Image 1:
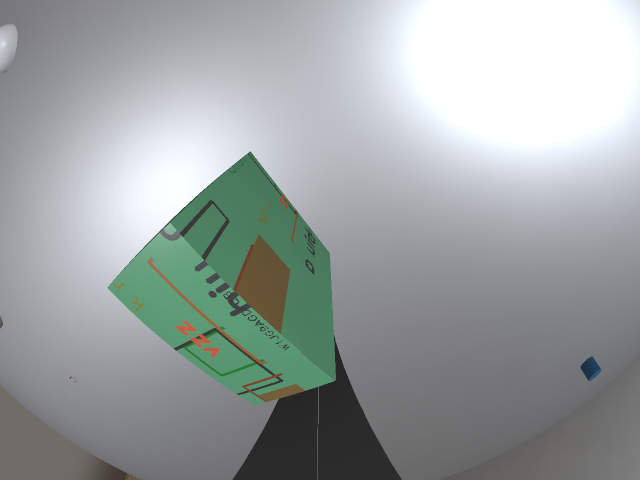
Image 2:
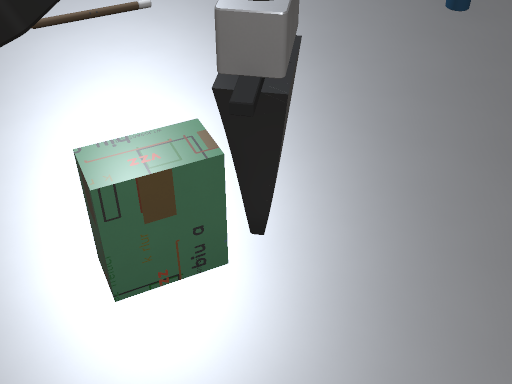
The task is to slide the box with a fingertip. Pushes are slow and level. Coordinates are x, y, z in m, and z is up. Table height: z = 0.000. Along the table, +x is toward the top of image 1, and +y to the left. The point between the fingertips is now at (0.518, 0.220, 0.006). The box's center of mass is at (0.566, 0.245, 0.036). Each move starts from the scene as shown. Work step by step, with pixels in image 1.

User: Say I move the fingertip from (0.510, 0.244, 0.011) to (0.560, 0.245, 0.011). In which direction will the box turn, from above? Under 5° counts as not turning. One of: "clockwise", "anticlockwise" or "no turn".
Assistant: Center of mass: (247, 266)
Path: (274, 325) to (261, 247)
The line of the push goes through the center of mass.
The fingertip meets that side 38° from head-on, so it slides along it, and the force ends up right of the center of mass.
That turns it counterclockwise.
Answer: anticlockwise

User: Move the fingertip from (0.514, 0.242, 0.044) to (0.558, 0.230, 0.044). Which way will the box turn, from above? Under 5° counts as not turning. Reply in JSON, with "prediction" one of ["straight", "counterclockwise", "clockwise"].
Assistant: Center of mass: (247, 266)
Path: (269, 369) to (289, 299)
Looking along the push, its line passes 0.017 m right of the center of mass.
Pushing on the right turns it counterclockwise.
Answer: {"prediction": "counterclockwise"}

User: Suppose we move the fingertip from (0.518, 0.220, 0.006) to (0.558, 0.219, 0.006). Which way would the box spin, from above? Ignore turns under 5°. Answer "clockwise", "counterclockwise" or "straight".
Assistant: Center of mass: (247, 266)
Path: (318, 309) to (319, 246)
Looking along the push, its line passes 0.026 m right of the center of mass.
Pushing on the right turns it counterclockwise.
Answer: counterclockwise
